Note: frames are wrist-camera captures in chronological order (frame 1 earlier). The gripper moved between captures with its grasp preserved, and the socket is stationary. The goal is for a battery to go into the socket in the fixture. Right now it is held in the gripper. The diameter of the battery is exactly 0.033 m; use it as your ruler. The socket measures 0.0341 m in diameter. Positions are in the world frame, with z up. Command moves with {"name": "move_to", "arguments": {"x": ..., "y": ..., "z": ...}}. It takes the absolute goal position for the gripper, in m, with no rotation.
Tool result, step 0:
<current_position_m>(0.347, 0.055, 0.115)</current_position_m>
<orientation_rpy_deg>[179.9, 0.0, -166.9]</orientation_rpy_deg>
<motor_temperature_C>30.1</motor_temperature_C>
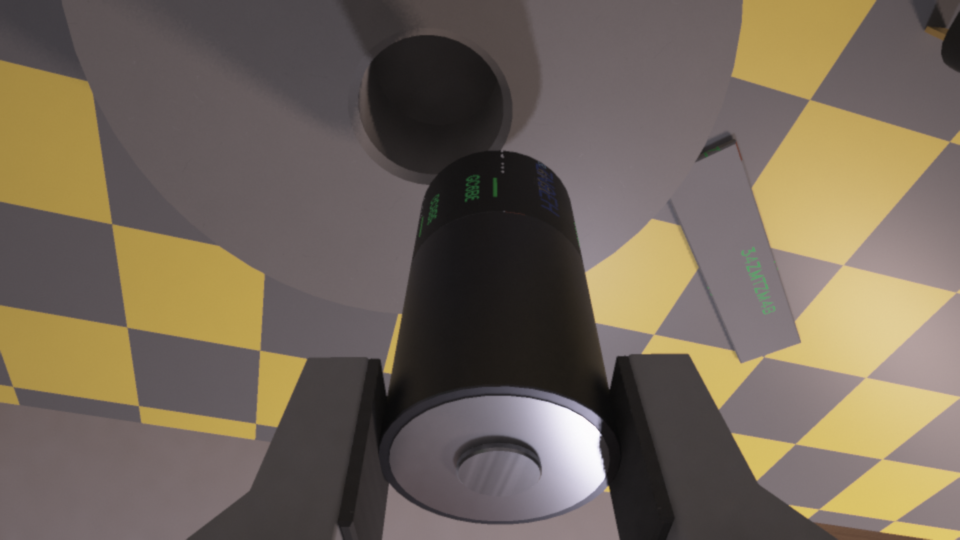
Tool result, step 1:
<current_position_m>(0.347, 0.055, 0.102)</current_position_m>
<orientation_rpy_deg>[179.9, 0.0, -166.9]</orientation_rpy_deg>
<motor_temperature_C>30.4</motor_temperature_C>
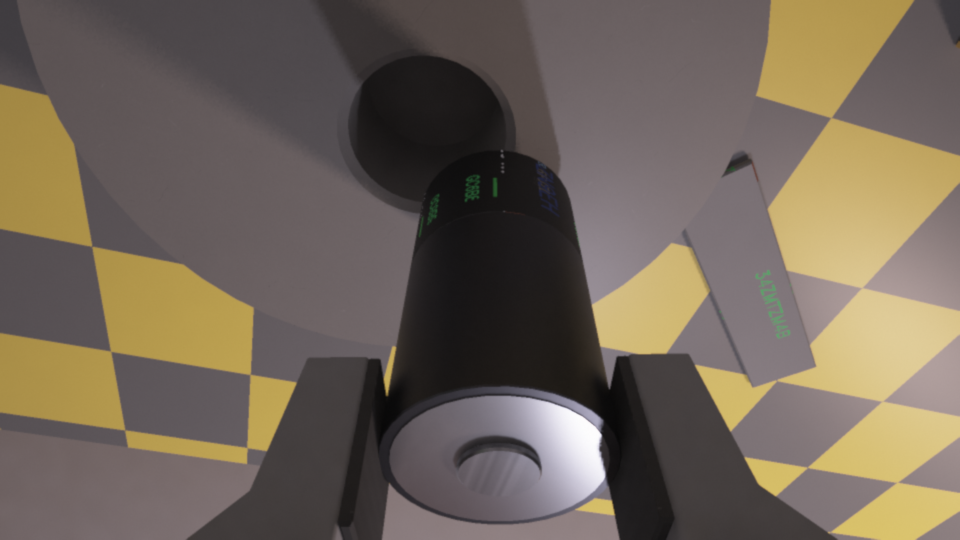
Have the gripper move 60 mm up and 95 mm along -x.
{"name": "move_to", "arguments": {"x": 0.252, "y": 0.055, "z": 0.162}}

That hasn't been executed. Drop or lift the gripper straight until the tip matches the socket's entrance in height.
{"name": "move_to", "arguments": {"x": 0.347, "y": 0.055, "z": 0.094}}

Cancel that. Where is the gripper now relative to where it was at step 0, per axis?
(0.000, 0.000, -0.013)
